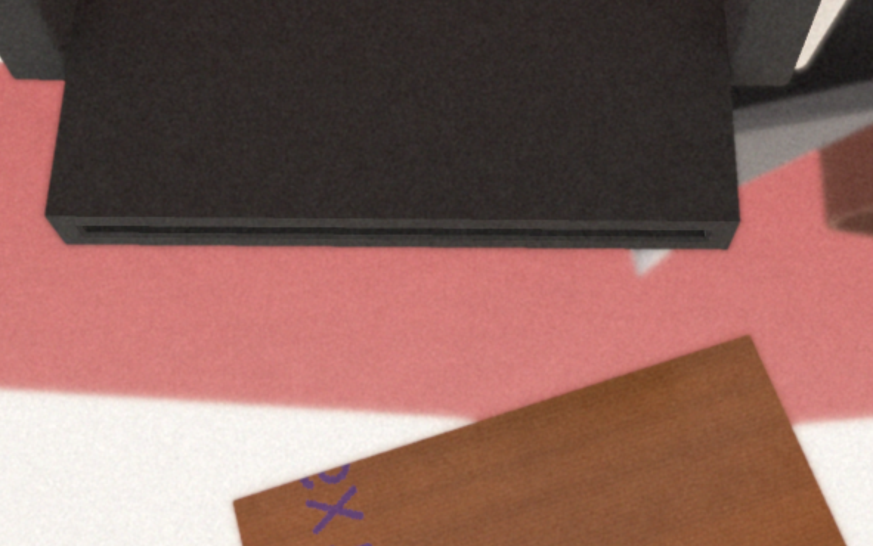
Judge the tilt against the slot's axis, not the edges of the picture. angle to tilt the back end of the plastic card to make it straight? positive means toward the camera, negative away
-8°
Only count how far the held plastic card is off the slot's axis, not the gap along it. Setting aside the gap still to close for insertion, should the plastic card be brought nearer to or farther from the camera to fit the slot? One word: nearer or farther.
nearer
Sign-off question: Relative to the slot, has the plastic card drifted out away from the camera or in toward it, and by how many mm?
Out away from the camera, 22 mm
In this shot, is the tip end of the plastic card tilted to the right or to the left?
It's tilted to the left.
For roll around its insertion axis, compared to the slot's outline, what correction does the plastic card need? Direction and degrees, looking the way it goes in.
Clockwise 2°
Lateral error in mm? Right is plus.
10 mm
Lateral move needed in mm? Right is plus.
-10 mm
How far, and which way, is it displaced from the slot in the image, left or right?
10 mm right
